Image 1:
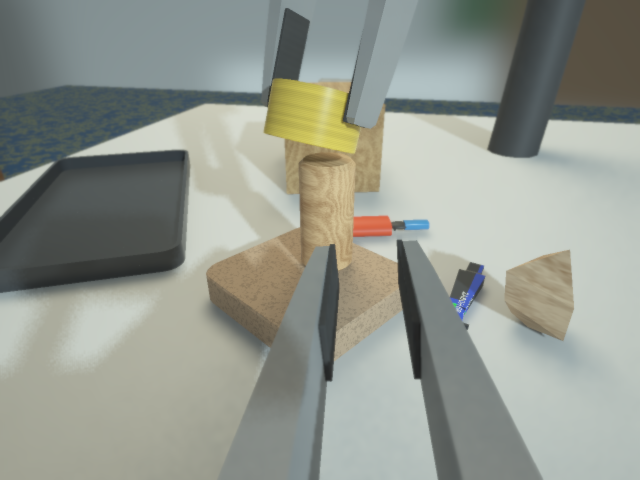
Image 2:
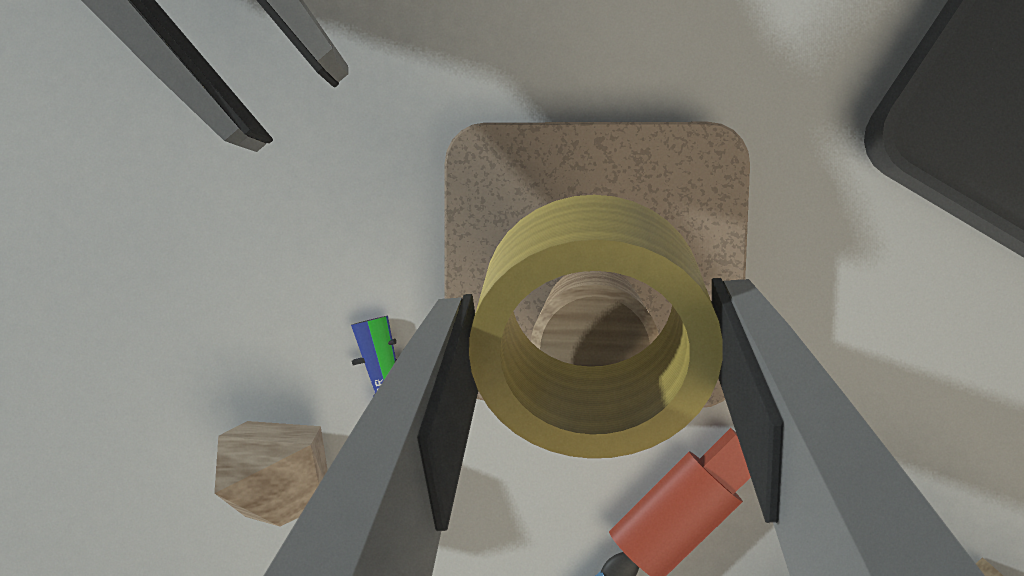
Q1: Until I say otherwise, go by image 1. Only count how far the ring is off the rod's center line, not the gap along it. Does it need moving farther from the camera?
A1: Yes.
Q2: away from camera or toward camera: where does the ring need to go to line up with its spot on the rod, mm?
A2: away from camera, 8 mm
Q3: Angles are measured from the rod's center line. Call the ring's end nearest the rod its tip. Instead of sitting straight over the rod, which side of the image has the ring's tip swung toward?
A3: Left
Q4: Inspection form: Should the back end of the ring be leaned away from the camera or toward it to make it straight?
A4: The back end should be leaned 15° toward the camera.
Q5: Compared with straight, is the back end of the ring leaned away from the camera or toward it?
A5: Away from the camera
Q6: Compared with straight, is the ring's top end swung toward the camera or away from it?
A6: The top end is swung away from the camera.
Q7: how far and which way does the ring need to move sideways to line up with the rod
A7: 7 mm right
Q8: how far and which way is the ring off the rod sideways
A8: 7 mm left
